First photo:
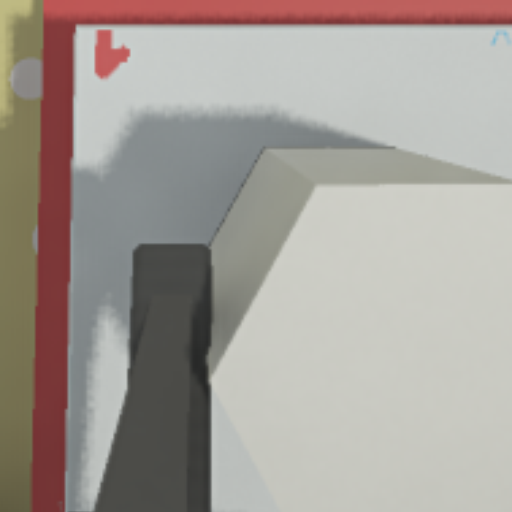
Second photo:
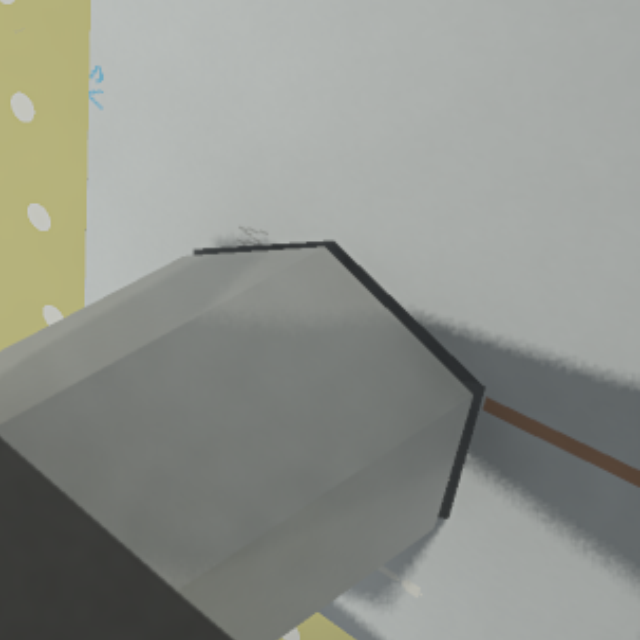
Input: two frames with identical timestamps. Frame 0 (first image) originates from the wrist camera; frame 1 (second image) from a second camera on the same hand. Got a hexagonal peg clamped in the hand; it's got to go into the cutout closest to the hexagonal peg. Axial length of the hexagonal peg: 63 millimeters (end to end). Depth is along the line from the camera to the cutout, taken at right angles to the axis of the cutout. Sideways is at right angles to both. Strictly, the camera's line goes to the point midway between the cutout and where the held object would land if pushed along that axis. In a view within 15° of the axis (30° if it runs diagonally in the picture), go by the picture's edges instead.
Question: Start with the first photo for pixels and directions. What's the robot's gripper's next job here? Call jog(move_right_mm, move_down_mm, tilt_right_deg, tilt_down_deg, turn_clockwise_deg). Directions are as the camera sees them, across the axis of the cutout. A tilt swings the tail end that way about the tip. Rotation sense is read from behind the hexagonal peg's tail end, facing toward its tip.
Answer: jog(0.0, 0.0, -2, 0, 0)
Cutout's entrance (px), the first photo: (330, 263)
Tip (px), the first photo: (331, 265)
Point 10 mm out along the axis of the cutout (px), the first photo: (337, 274)
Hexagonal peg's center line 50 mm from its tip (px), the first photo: (399, 345)
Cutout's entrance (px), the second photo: (311, 374)
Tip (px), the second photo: (299, 382)
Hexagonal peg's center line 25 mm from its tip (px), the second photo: (117, 491)
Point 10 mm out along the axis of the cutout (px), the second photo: (242, 417)
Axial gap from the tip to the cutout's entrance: 2 mm
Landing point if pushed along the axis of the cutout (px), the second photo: (311, 374)
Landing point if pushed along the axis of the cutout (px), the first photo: (330, 263)
